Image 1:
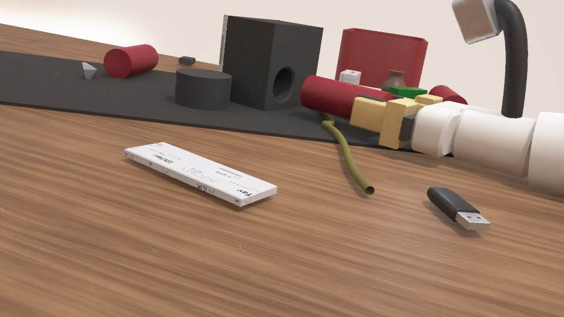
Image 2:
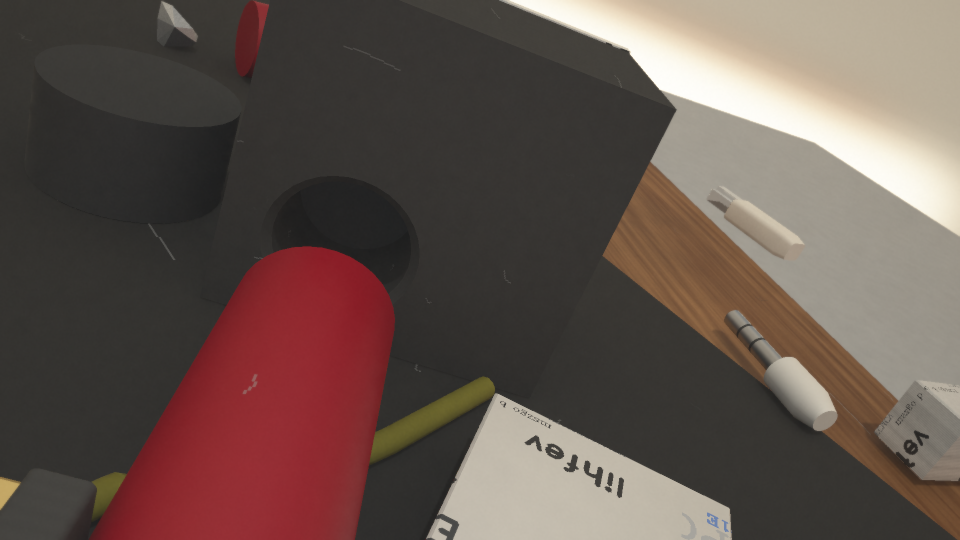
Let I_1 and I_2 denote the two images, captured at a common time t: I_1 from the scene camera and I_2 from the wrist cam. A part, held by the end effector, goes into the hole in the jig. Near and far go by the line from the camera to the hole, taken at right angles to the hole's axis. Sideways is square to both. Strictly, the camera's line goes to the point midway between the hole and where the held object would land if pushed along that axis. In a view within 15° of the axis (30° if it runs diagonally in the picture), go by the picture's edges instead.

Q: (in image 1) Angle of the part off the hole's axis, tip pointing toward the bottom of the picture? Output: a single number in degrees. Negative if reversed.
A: 0
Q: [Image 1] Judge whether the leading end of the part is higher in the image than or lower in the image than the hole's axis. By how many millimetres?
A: 0.0 mm
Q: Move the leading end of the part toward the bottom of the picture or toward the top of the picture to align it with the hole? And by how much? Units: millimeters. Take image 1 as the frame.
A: 0.0 mm
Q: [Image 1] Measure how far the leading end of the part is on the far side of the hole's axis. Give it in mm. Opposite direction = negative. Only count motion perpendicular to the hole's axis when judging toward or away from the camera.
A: 0.0
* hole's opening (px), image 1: (284, 85)
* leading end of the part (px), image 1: (309, 91)
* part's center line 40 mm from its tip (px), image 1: (348, 101)
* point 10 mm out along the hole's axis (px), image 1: (293, 87)
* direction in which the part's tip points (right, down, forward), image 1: [-0.80, -0.28, 0.52]
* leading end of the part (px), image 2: (314, 318)
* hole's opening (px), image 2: (340, 250)
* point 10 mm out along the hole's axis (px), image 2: (332, 272)
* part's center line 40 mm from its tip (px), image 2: (257, 471)
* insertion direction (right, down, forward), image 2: [-0.01, -0.47, 0.88]
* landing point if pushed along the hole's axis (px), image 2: (340, 250)
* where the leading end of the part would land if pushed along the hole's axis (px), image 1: (284, 84)
